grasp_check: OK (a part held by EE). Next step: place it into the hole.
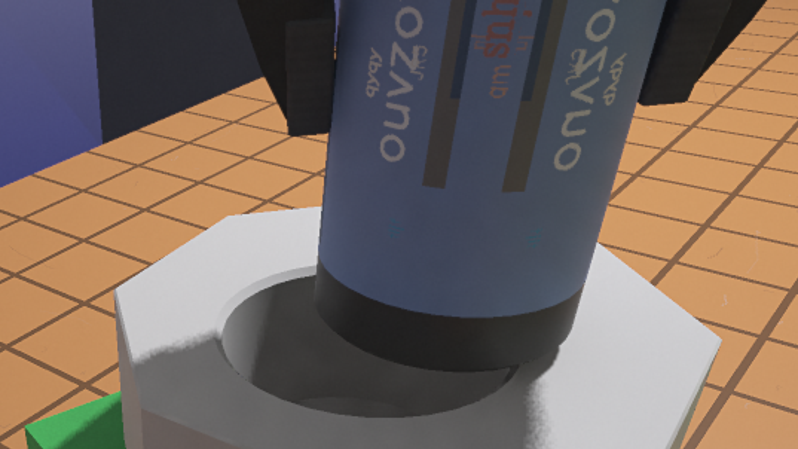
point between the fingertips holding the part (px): (476, 99)
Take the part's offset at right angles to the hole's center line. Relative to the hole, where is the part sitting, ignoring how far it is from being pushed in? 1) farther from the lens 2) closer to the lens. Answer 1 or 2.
1
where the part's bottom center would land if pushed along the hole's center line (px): (435, 323)
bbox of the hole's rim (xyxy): [222, 266, 513, 412]
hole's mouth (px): (363, 330)
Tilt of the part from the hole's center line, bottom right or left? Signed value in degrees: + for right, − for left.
-1
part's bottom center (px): (438, 309)
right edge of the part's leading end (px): (561, 322)
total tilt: 1°
